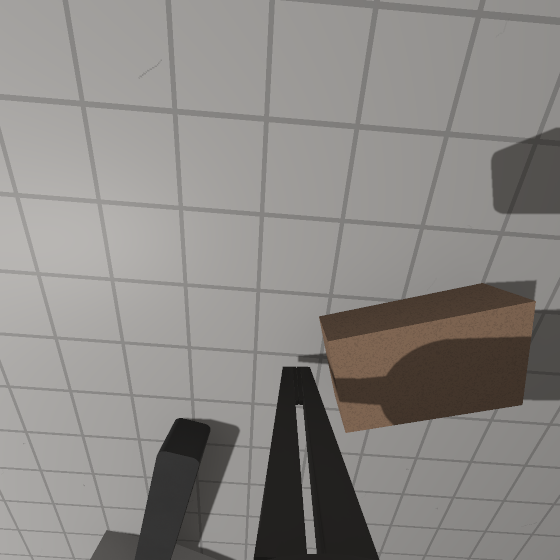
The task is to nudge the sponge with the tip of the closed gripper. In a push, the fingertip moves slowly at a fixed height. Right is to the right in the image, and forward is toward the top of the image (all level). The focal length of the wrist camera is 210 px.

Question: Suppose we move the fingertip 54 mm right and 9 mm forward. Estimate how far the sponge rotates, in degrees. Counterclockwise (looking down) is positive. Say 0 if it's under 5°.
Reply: 0

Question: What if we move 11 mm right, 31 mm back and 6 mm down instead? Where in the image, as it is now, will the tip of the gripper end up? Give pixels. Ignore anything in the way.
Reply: (309, 399)
